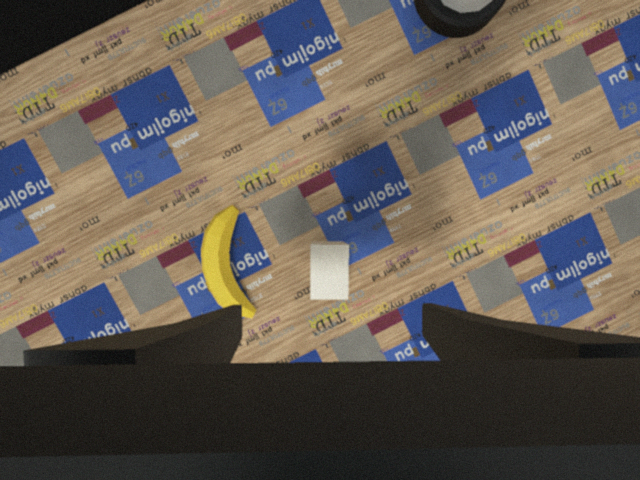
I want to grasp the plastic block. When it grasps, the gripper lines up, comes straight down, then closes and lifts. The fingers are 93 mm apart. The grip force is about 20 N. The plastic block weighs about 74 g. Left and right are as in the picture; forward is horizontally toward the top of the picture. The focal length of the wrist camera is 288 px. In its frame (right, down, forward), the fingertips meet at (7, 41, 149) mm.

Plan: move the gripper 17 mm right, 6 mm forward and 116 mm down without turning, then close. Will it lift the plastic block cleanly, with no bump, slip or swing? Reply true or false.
true

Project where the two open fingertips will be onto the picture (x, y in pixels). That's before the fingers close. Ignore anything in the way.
(291, 271) and (392, 270)

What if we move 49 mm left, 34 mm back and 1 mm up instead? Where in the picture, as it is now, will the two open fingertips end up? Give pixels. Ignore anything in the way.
(146, 387) and (327, 385)

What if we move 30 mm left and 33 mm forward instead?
(180, 256) and (364, 255)

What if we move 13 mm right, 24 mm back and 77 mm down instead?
(284, 316) and (401, 315)

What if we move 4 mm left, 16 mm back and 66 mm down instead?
(258, 312) and (383, 311)

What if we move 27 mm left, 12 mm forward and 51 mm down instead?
(220, 279) and (355, 278)

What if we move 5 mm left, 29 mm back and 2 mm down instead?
(234, 373) and (410, 370)

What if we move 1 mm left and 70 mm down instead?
(263, 289) and (386, 288)
